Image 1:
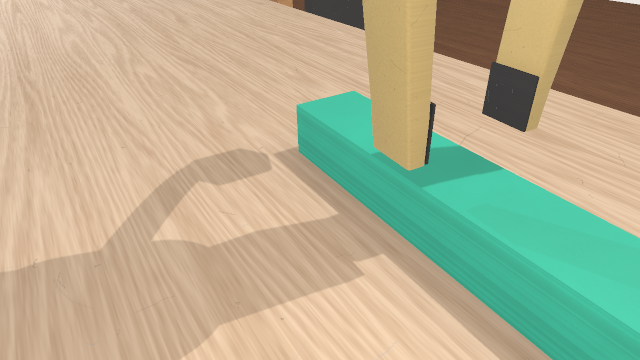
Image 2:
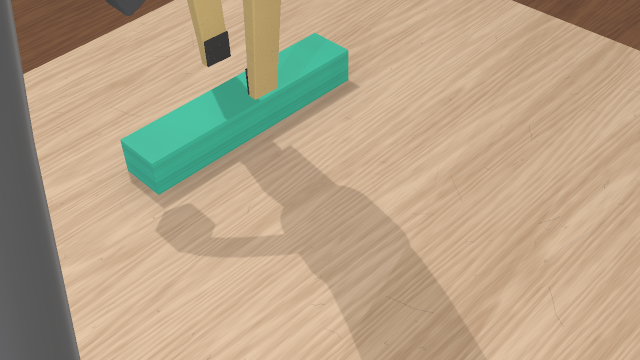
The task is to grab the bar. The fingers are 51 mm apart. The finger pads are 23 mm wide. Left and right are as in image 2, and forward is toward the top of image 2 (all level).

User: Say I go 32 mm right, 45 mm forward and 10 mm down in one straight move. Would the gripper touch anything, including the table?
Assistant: No
